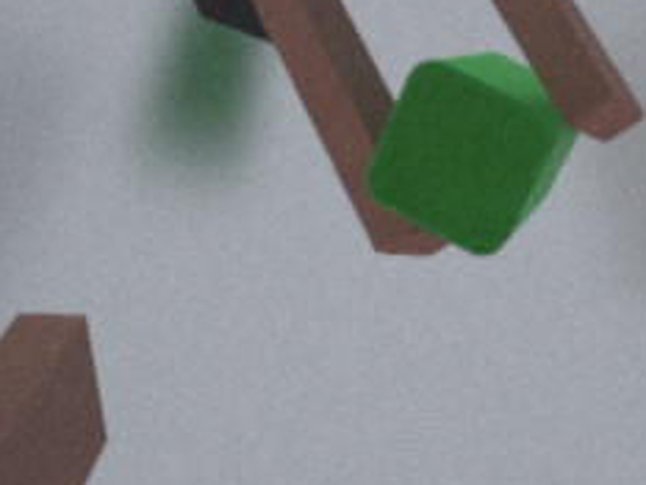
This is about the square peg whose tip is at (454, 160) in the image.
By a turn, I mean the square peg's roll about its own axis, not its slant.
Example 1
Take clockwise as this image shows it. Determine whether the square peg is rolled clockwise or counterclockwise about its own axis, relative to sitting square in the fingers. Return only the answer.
counterclockwise
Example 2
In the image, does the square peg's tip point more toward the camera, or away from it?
toward
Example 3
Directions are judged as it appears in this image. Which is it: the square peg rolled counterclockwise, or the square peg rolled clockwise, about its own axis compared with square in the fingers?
counterclockwise
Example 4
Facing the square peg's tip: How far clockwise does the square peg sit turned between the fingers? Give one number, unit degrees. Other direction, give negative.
-29
